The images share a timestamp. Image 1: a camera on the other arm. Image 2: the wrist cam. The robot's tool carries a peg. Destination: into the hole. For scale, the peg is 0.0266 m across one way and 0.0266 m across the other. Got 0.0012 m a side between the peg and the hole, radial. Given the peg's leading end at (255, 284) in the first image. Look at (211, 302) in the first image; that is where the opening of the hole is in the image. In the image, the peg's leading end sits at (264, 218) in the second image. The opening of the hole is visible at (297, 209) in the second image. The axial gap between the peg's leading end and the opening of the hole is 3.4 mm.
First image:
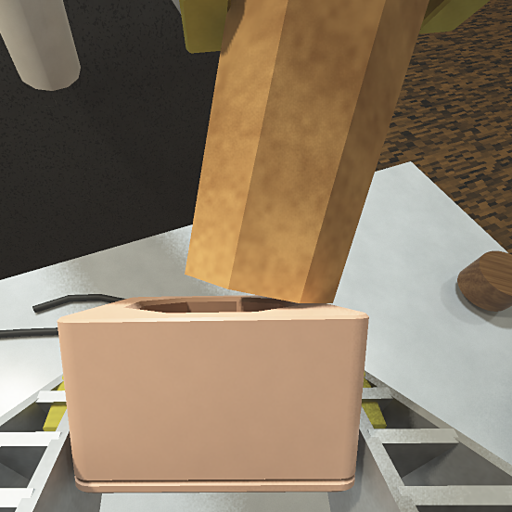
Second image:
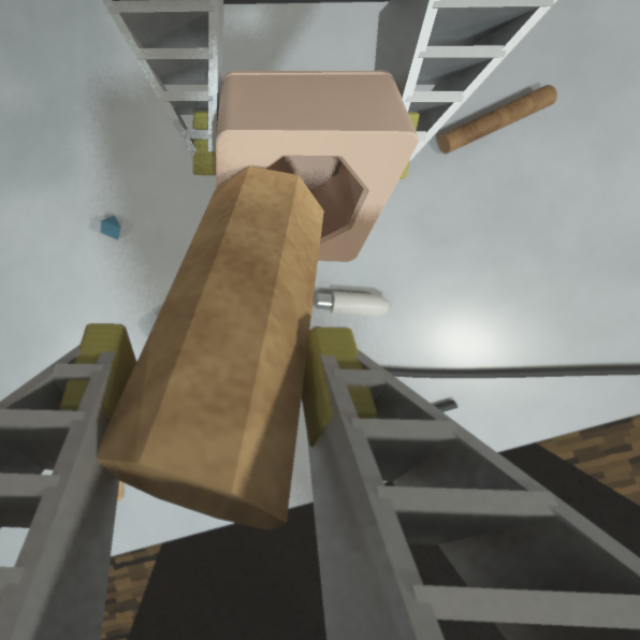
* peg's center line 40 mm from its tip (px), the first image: (315, 28)
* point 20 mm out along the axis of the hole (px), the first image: (210, 193)
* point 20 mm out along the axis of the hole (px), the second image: (303, 271)
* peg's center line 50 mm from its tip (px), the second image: (213, 400)
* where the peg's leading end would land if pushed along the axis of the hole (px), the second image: (264, 208)
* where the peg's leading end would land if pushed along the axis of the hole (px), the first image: (255, 302)
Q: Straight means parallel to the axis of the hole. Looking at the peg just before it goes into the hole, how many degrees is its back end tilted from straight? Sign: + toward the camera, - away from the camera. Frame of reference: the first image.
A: +6°
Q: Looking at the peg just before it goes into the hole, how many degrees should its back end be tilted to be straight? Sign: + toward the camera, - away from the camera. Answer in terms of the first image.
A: -6°
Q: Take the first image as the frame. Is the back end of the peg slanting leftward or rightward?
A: It slants rightward.
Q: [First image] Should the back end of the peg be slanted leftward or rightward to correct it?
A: It should be slanted leftward.
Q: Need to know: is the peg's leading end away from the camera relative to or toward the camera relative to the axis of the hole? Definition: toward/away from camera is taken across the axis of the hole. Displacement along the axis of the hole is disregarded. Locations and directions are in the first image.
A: away
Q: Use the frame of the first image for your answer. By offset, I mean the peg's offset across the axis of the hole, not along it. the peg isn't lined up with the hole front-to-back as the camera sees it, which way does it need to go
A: forward, toward the camera
